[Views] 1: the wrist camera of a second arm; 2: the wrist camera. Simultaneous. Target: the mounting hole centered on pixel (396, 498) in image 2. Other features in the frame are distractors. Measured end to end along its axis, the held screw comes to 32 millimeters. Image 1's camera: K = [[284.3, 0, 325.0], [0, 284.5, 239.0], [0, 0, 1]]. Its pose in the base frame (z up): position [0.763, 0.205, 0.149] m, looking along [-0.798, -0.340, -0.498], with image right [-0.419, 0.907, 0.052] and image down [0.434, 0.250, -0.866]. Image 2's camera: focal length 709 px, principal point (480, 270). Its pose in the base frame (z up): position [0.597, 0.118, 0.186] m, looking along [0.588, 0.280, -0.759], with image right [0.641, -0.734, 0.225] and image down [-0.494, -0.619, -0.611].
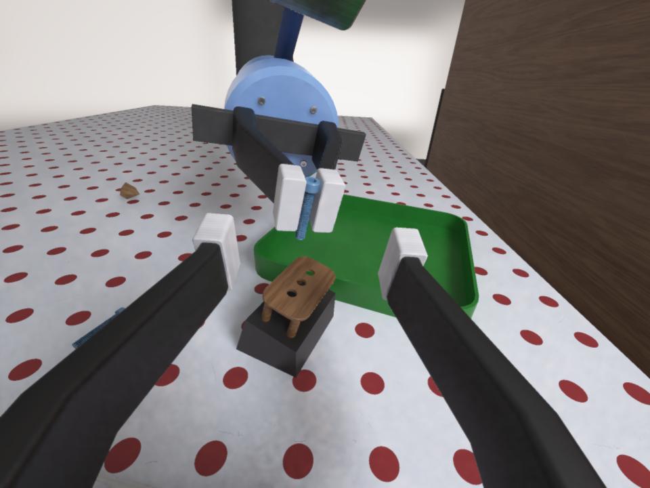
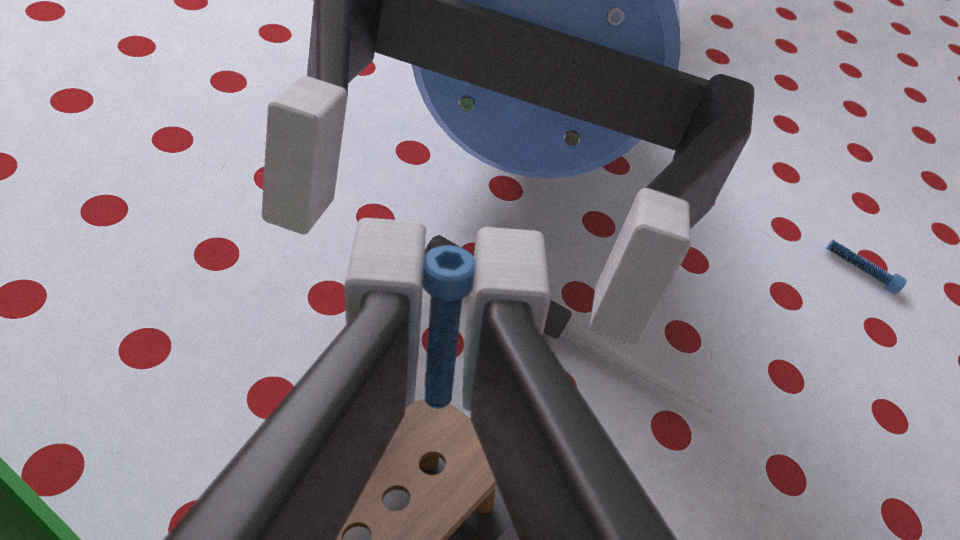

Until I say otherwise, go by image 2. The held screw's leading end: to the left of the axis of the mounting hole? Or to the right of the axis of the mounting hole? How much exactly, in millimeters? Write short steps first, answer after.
Tip at (437, 398), mounting hole at (396, 498)
Gap along the axis ≈ 32.7 mm
Pushed straight in, it lands at (438, 498)
Its miss has a component of 41.9 px to the right
Scale that way ≈ 4.93 px/mm
Offset = 41.9 / 4.93 = 8.5 mm
Answer: 8.5 mm right
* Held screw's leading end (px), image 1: (300, 237)
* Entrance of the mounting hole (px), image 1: (301, 282)
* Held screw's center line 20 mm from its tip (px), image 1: (307, 203)
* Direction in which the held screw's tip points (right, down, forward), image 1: [-0.22, 0.78, 0.59]
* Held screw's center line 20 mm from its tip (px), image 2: (444, 317)
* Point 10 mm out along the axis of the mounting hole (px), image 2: (393, 470)
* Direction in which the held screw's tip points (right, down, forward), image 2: [-0.09, 0.74, 0.66]
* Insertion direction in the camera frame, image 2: [-0.04, 0.75, 0.67]
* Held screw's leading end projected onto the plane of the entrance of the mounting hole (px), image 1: (287, 282)
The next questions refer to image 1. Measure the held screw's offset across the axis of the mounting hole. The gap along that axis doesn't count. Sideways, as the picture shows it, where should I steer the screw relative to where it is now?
Further right
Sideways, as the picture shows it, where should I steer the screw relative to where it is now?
Further right
